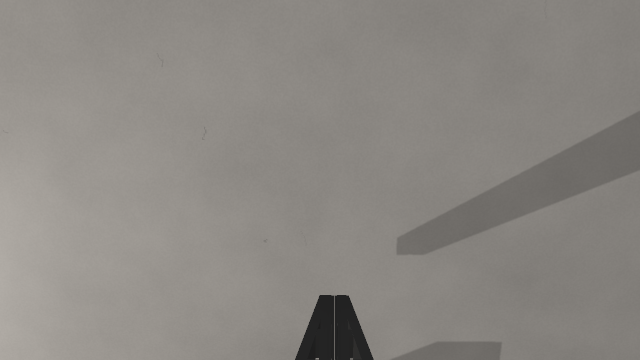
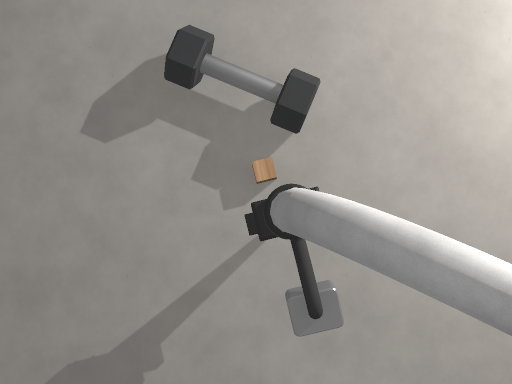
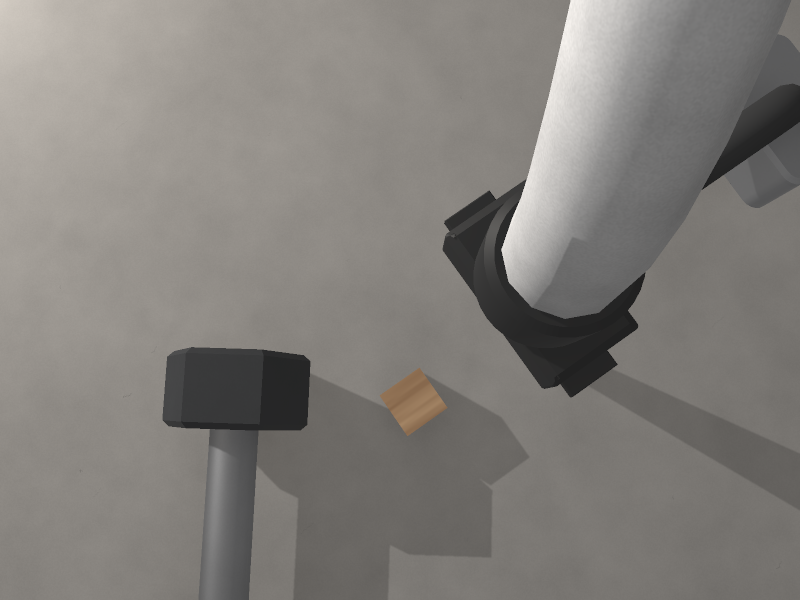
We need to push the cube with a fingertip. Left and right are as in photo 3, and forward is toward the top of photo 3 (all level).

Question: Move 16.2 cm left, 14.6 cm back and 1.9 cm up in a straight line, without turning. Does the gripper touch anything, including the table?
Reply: Yes
